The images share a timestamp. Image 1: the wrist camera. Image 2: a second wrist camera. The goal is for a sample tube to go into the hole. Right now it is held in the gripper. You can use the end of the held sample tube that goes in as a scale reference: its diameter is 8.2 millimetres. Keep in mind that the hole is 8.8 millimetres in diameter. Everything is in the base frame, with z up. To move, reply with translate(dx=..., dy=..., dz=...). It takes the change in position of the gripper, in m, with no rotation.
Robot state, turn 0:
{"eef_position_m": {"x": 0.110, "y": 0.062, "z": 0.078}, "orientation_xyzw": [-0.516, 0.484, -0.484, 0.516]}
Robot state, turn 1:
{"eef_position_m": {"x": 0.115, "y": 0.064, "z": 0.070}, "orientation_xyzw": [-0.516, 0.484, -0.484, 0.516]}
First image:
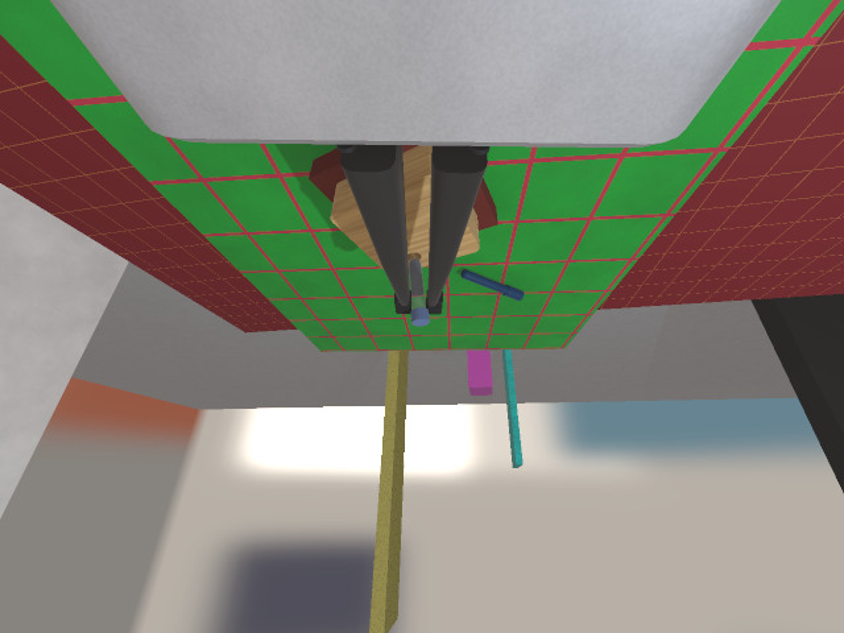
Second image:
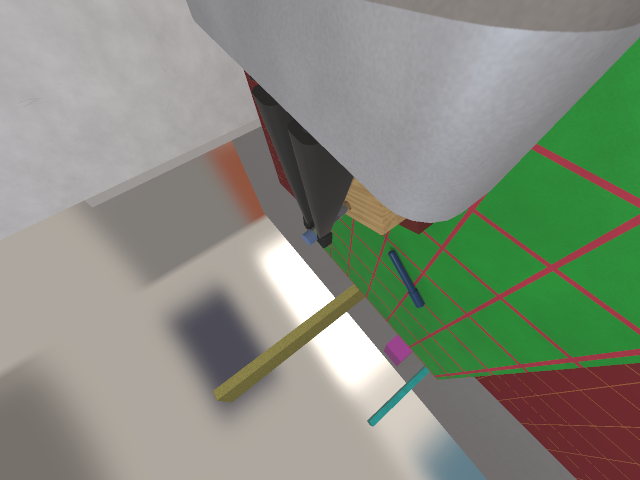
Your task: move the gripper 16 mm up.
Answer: translate(dx=0.000, dy=0.000, dz=0.016)
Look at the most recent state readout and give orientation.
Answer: [-0.516, 0.484, -0.484, 0.516]
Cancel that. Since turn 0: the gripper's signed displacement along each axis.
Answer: {"x": 0.005, "y": 0.002, "z": -0.008}
